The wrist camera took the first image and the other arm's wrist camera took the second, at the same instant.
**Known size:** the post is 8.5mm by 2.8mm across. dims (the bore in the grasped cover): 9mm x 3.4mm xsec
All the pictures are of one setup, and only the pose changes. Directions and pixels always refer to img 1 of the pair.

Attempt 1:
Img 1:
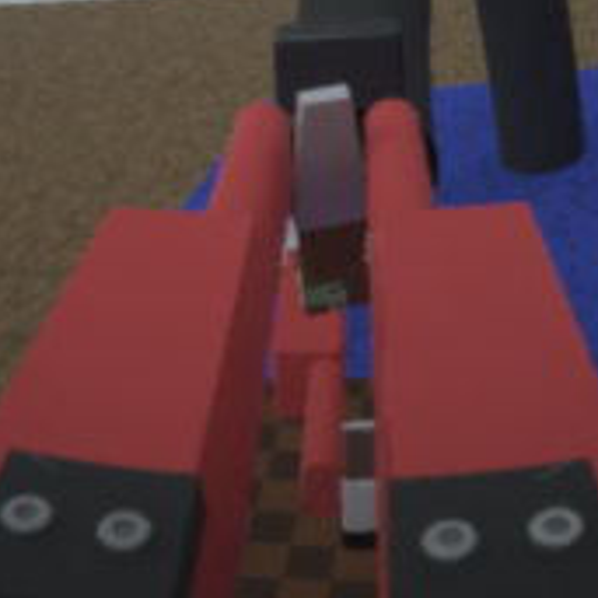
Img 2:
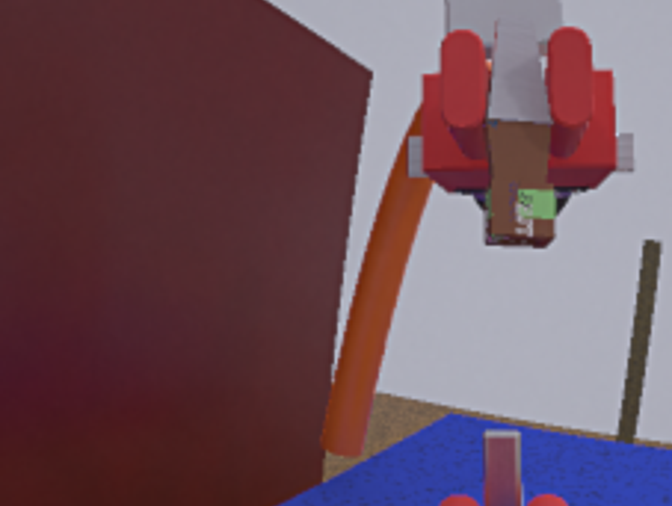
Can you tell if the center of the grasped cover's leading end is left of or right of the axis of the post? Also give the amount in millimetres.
left, 5 mm

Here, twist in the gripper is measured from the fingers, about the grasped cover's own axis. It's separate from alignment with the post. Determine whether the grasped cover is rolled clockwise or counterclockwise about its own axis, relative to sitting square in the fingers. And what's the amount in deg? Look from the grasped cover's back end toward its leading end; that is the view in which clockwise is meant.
counterclockwise, 14°

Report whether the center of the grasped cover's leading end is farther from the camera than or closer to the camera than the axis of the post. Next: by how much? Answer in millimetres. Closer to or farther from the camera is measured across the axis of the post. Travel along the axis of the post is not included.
0 mm

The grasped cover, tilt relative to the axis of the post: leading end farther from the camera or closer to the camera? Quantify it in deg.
farther, 15°
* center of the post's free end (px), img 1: x=359, y=424
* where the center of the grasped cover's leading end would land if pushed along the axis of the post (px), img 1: x=339, y=424
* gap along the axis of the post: 41 mm

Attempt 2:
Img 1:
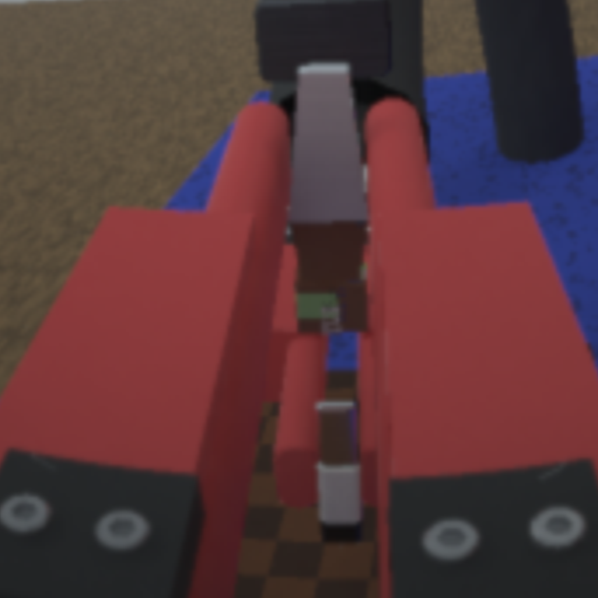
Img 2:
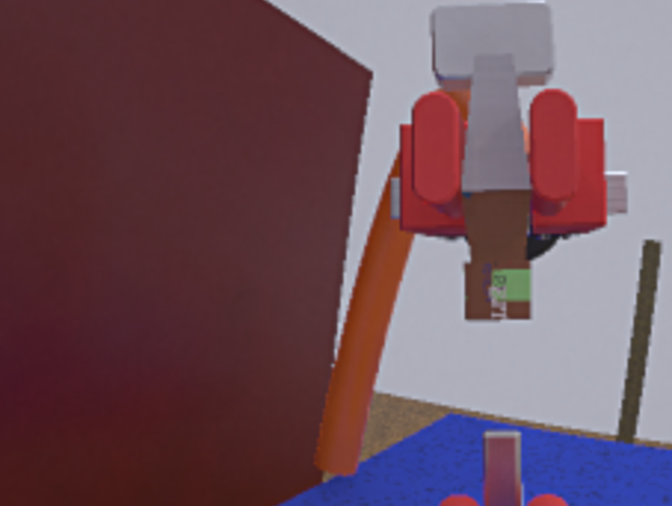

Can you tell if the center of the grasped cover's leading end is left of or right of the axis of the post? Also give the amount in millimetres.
0 mm

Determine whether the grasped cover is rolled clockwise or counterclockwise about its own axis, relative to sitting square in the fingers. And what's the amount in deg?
0°

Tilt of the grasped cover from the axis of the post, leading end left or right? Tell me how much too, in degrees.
0°

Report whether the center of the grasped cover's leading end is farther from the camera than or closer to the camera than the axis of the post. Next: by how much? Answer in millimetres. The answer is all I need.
0 mm

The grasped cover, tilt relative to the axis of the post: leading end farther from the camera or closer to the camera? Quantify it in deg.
0°
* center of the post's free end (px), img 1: x=336, y=403
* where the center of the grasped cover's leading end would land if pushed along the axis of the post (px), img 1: x=336, y=403
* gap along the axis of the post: 25 mm
